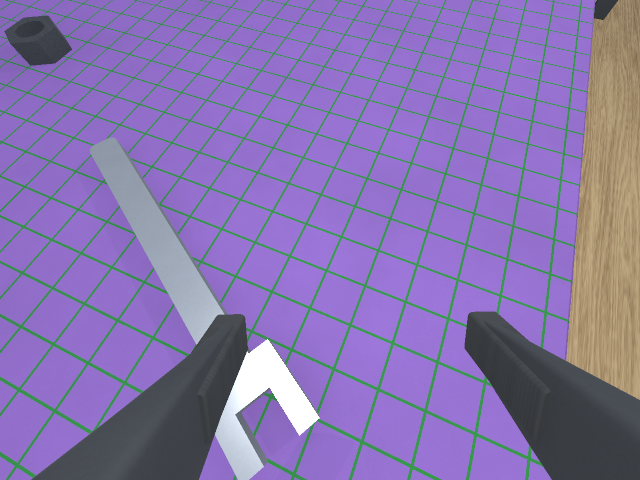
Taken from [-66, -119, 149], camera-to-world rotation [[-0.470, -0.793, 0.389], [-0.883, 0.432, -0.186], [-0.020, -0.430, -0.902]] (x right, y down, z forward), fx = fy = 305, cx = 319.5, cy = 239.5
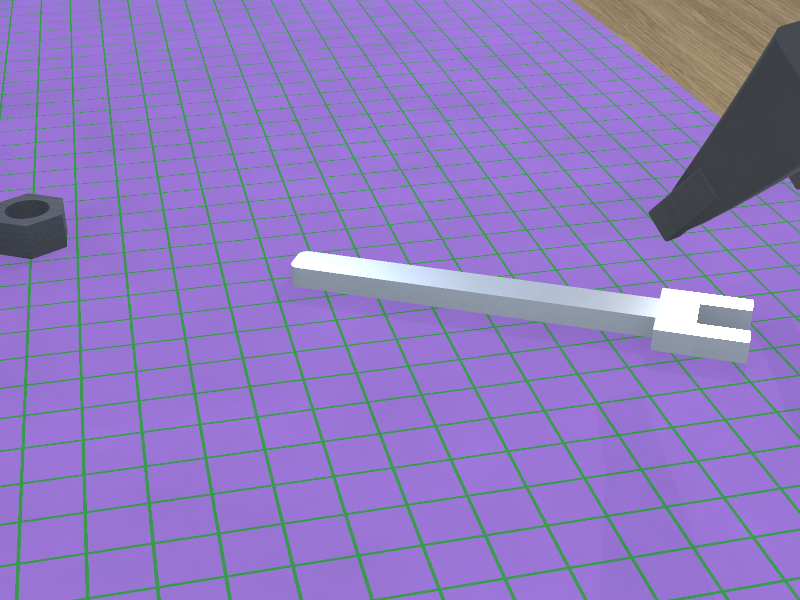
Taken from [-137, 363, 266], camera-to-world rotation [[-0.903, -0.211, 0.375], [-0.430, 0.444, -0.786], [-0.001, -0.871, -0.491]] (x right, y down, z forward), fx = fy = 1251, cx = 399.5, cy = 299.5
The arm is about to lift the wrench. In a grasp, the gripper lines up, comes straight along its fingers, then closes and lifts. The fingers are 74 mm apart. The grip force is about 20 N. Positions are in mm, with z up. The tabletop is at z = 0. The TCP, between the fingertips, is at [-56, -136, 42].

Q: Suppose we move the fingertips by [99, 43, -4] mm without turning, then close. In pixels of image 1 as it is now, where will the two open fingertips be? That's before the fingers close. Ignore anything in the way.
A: [78, 181] and [240, 179]

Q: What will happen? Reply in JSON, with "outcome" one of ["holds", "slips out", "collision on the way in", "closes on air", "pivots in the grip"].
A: {"outcome": "closes on air"}

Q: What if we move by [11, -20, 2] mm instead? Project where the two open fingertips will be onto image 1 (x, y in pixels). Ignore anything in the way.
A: [285, 276] and [491, 273]

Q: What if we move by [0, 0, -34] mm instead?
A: [265, 344] and [433, 343]
